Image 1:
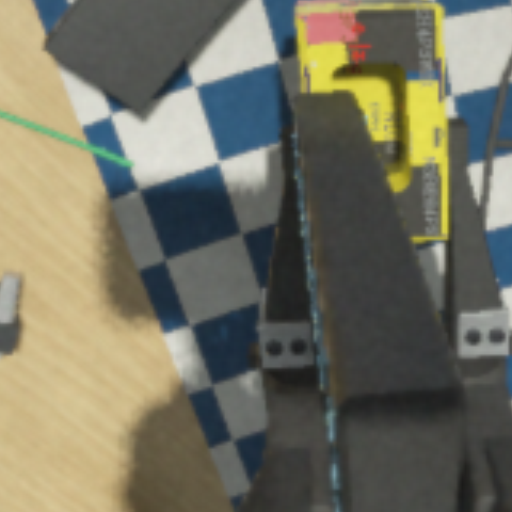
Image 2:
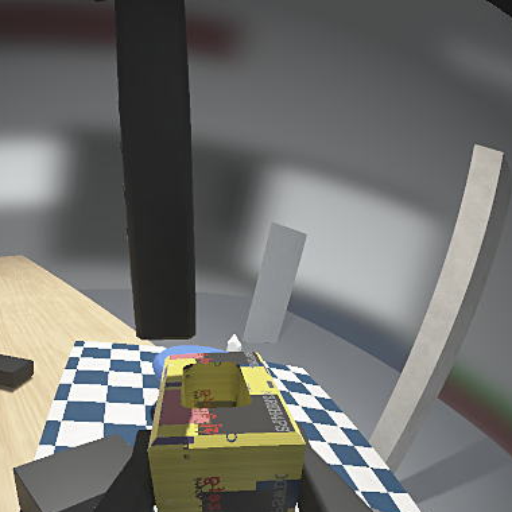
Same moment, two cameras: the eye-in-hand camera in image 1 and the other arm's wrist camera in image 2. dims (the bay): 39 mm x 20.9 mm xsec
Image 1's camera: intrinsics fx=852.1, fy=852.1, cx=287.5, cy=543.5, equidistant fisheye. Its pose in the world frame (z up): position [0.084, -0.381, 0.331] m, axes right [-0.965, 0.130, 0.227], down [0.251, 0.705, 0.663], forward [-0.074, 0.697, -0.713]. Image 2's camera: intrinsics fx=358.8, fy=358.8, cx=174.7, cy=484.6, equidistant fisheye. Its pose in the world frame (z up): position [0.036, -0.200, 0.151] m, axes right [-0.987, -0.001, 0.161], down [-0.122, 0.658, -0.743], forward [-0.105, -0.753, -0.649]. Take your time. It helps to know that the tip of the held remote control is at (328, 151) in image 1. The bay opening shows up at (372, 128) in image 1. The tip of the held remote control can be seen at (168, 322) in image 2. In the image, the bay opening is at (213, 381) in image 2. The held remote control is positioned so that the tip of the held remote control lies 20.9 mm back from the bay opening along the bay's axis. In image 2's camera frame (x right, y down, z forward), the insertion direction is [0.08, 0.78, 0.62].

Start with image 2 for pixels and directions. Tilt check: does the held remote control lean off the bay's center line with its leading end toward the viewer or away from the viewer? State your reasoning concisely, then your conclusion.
If it were straight, the held remote control would be seen about 78° from end-on
It's seen about 73° from end-on
Its rear end leans 78 - 73 = 5° toward the viewer, so its leading end points away from the viewer
So: away
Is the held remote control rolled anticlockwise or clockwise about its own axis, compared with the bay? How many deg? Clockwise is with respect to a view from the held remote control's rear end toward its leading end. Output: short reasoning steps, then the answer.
Across its leading end, its midline runs from (146, 323) to (191, 322)
Matched to the bay, that would run from (146, 323) to (191, 322)
So it's rolled about 0°
So: 0°
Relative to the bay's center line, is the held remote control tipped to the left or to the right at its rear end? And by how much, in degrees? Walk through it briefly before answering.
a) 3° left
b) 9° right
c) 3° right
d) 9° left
Leading end at (168, 322)
50 mm back along its center line: (161, 161)
If it were straight, that would be at (152, 164)
The difference has a component of 9.2 px to the right
At about 3.68 px/mm, that's 9.2 / 3.68 = 2.5 mm
Its rear end leans asin(2.5 / 50) = 3° that way, so its leading end points to the left
So: c
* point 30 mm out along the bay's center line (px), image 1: (380, 157)
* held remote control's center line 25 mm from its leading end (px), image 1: (336, 186)
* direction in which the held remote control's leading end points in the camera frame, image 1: [-0.04, -0.72, 0.70]
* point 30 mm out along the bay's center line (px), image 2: (209, 291)
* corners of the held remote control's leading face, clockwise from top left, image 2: (151, 310), (191, 309), (191, 339), (140, 340)
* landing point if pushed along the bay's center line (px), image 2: (174, 384)
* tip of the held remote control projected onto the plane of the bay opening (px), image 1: (326, 132)
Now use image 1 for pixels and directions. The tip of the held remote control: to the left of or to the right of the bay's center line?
left
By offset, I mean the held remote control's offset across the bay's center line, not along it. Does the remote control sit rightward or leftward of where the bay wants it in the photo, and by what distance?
Leftward, 12.7 mm
